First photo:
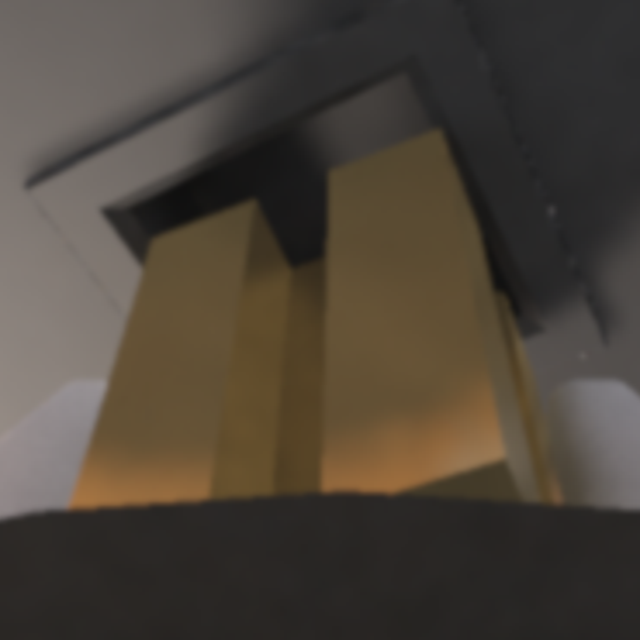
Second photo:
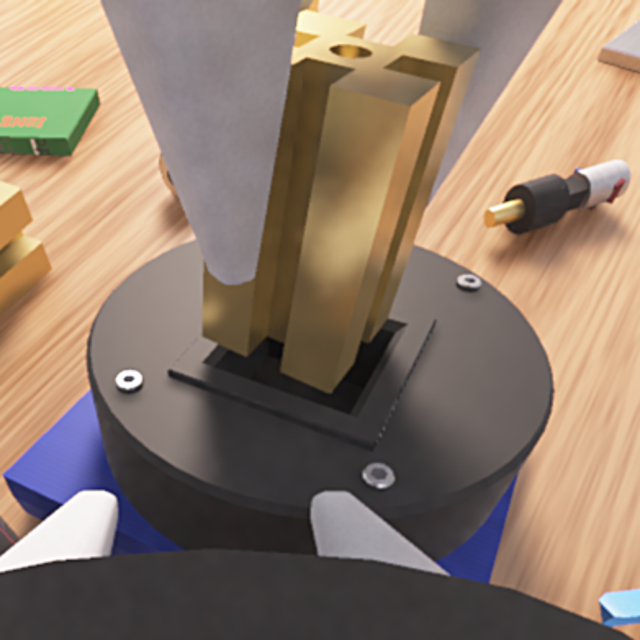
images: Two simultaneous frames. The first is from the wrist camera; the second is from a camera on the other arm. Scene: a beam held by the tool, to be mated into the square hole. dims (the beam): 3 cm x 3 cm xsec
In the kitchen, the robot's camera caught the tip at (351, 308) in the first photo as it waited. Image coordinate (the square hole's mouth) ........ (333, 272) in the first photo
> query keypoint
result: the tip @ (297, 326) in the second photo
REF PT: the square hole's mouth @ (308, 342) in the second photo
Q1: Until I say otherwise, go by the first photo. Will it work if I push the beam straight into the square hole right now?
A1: Not yet. Swing the beam's back end 2.5° farther from the camera, pivoting on its tip. Roll it 4.3° counterclockwise, as seen from its back end. Shift the beam 1.7 mm left and 2.3 mm closer to the camera. Then guide it straight in.
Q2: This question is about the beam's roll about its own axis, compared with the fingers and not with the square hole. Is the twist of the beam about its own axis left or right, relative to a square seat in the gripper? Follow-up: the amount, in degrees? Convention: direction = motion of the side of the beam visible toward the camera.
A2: Left, 22.4°
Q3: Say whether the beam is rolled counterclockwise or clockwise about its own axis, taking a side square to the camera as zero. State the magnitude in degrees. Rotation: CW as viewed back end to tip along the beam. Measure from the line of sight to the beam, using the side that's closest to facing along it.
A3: Counterclockwise, 21.6°
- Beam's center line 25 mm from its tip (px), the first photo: (353, 463)
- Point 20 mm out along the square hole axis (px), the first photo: (336, 390)
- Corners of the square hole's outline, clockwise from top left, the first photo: (124, 216), (406, 80), (526, 324), (275, 425)
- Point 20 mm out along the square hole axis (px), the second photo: (322, 256)
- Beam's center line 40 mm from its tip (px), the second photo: (338, 115)
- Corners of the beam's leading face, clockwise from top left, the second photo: (201, 336), (271, 272), (388, 317), (330, 393)
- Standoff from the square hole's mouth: 3.5 mm
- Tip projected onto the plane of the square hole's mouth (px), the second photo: (295, 340)
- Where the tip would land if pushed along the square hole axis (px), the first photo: (350, 290)
